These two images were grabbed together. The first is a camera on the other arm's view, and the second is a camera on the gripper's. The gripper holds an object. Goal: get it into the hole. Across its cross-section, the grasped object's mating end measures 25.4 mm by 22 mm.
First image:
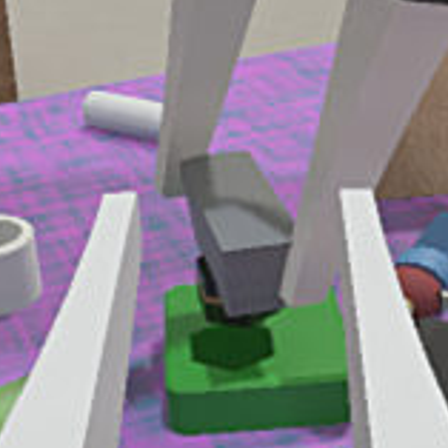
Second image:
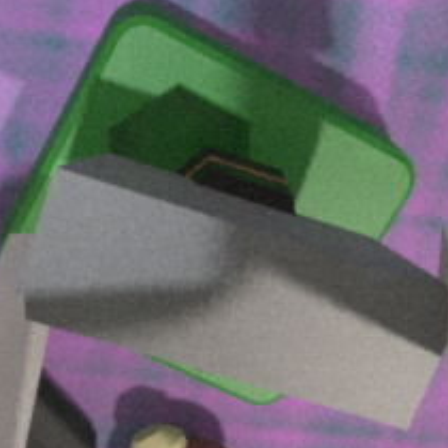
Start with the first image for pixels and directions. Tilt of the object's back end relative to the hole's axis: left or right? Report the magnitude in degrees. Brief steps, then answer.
Leading end at x=239, y=306
30 mm back along its center line: x=236, y=212
If it were straight, that would be at x=234, y=211
The difference has a component of 2.7 px right
At about 3.68 px/mm, that's 2.7 / 3.68 = 0.7 mm
Its back end leans asin(0.7 / 30) = 1° that way, so its leading end points left
Final answer: right, 1°

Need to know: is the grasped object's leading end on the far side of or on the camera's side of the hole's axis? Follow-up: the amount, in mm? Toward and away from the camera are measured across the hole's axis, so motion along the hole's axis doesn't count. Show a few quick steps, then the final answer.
The first image: leading end at x=239, y=306, hole at x=231, y=344
The second image: leading end at x=220, y=217, hole at x=180, y=166
Let g be the gap along the axis, d the offset away from the first image's camera, and s the offset to the right in the first image
s ≈ 2.7 mm
In the first image it looks 10.8 mm out along the axis: 0.84 g + 0.55 d = 10.8
In the second image it looks 3.8 mm across the axis (right is positive): 0.69 d - 0.73 s = 3.8
Solving: g = 7.4 mm, d = 8.4 mm
Final answer: far side, 8.4 mm

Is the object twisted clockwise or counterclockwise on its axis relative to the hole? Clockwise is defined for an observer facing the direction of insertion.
counterclockwise
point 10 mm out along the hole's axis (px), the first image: x=230, y=314
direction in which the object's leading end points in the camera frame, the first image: [0.04, 0.88, 0.47]
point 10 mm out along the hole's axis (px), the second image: x=186, y=184
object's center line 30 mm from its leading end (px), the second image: x=237, y=290
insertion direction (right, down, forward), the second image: [-0.10, -0.37, 0.93]
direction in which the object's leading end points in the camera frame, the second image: [-0.07, -0.37, 0.92]
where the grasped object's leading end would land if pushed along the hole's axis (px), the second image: x=215, y=203
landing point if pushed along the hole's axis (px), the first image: x=240, y=328
